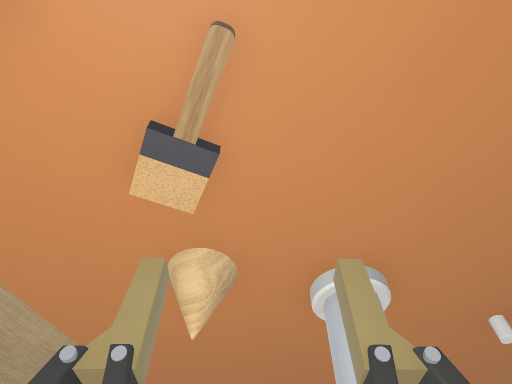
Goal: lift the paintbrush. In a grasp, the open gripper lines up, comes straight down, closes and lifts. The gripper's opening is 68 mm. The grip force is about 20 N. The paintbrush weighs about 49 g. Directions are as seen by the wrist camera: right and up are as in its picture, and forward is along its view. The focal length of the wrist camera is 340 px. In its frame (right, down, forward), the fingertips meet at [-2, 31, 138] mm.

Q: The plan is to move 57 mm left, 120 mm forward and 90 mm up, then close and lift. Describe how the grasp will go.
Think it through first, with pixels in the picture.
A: Open fingertips: [133, 114] and [222, 115]
Their height above the table: 8 mm
Way in: clear.
The fingers overlap it by 4 mm from their tips.
Width at the pads: 21 mm
Once gripped, the pads press on it head-on.
Weight: about 49 g
Center of mass: [182, 145], 29 mm horizontally from the middle of where it's gripped
The pads can hold that.
Answer: It's held firmly, and lifts cleanly.
